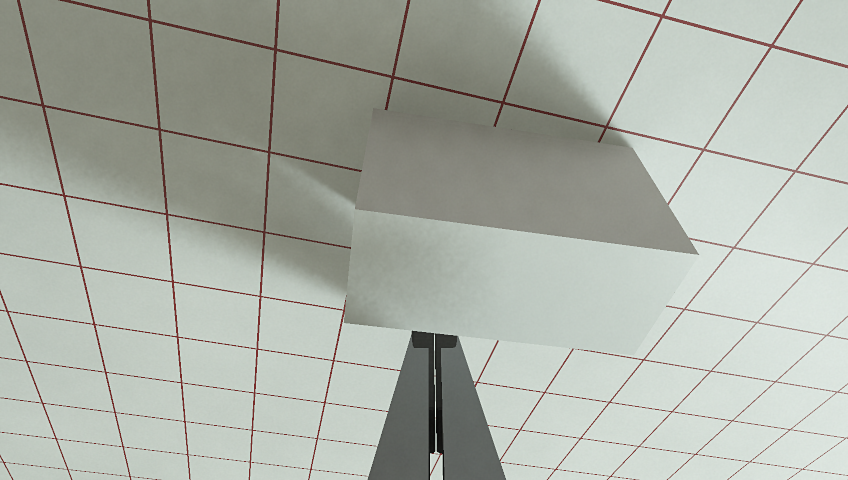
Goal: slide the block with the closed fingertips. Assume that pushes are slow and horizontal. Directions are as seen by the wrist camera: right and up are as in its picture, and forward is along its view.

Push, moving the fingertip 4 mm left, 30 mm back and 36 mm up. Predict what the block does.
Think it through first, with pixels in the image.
The push goes from (434, 338) to (419, 196).
In the image, it goes mostly up.
The center of mass is at (499, 228). Projected to the push's height, it's at (495, 204).
The push's line passes left of the center of mass.
Pushing up, left of the center of mass, turns it clockwise.
Answer: It slides, and turns clockwise by about 40° (seen from above).
